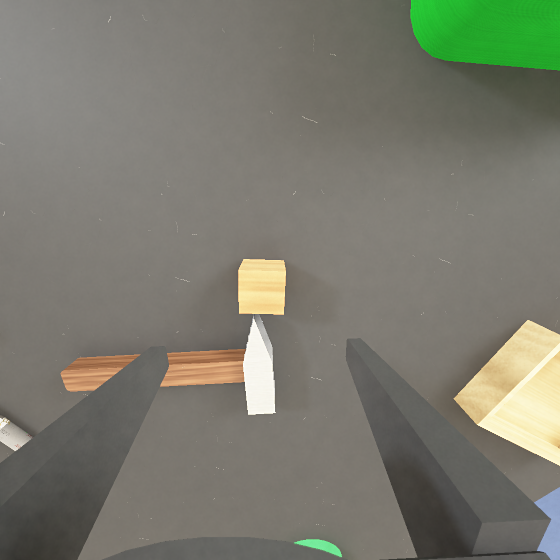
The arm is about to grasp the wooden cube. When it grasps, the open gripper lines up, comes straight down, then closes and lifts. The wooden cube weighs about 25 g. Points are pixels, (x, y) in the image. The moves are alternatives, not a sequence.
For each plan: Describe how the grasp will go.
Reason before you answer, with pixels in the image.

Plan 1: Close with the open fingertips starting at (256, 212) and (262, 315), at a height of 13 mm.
Way in: a finger hits the hammer at (255, 323).
Answer: A finger hits the hammer on the way in.

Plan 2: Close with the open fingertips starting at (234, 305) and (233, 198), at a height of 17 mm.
Way in: clear.
The fingers overlap it by 18 mm from their tips.
They meet a corner or a slope.
That's too steep for friction to hold.
Answer: It slips out as the fingers close.

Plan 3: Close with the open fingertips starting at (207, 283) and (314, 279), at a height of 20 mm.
Way in: clear.
The fingers overlap it by 14 mm from their tips.
Width at the pads: 34 mm
Once gripped, the pads press on it head-on.
Weight: about 25 g
Center of mass: (262, 285), 4 mm horizontally from the middle of where it's gripped
The pads can hold that.
Answer: It's held firmly, and lifts cleanly.

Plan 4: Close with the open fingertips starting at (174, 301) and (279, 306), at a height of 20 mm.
Way in: a finger hits the wooden cube at (283, 314).
Answer: A finger hits the wooden cube on the way in.

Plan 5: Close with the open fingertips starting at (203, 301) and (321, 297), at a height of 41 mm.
Way in: clear.
Between the pads: nothing. They close 7 mm short of it.
Answer: The fingers miss it, and close on air.
